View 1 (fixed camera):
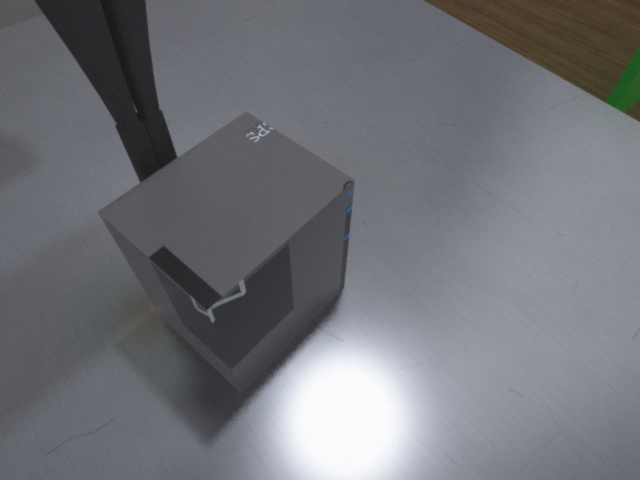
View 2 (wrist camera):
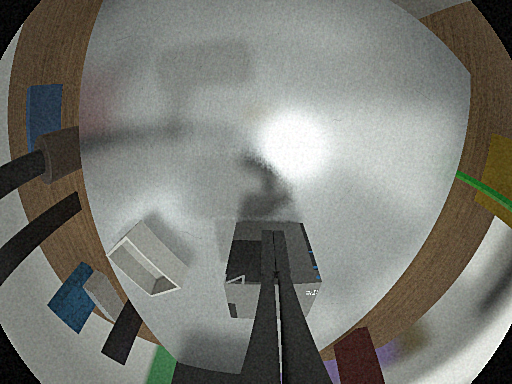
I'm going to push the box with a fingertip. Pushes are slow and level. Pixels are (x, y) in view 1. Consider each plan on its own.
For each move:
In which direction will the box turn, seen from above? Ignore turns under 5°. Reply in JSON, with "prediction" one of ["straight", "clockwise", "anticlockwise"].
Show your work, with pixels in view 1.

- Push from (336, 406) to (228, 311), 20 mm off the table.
Center of mass: (243, 256)
Looking along the push, its line passes 17 mm left of the center of mass.
Pushing on the left turns it clockwise.
Answer: {"prediction": "clockwise"}

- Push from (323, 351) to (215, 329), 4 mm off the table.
Center of mass: (243, 256)
Looking along the push, its line passes 20 mm left of the center of mass.
Pushing on the left turns it clockwise.
Answer: {"prediction": "clockwise"}

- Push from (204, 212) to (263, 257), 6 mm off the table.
Center of mass: (243, 256)
Looking along the push, its line passes 19 mm left of the center of mass.
Pushing on the left turns it clockwise.
Answer: {"prediction": "clockwise"}

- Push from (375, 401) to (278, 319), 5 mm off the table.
Center of mass: (243, 256)
Looking along the push, its line passes 1 mm left of the center of mass.
That leaves almost no lever to turn it.
Answer: {"prediction": "straight"}

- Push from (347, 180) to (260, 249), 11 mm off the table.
Center of mass: (243, 256)
Looking along the push, its line passes 14 mm right of the center of mass.
Pushing on the right turns it counterclockwise.
Answer: {"prediction": "anticlockwise"}

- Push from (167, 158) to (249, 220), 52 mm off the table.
Center of mass: (243, 256)
Looking along the push, its line passes 10 mm left of the center of mass.
Pushing on the left turns it clockwise.
Answer: {"prediction": "clockwise"}
